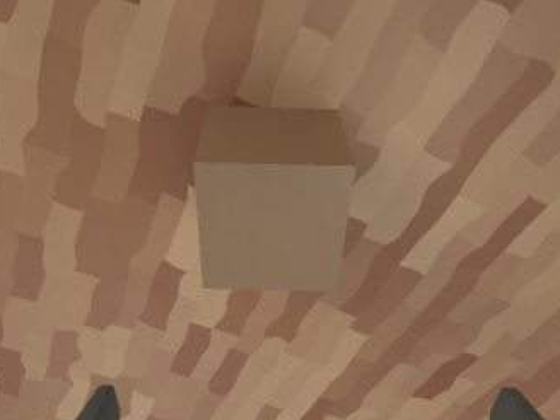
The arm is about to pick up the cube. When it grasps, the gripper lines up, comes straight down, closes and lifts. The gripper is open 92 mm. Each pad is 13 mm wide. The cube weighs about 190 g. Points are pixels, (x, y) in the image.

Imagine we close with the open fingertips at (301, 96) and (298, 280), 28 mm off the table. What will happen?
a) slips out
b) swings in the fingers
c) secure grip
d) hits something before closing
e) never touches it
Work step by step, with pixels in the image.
Way in: clear.
The fingers overlap it by 31 mm from their tips.
Width at the pads: 60 mm
Once gripped, the pads press on it head-on.
Weight: about 190 g
Center of mass: (271, 197), 13 mm horizontally from the middle of where it's gripped
The pads can hold that.
Answer: c
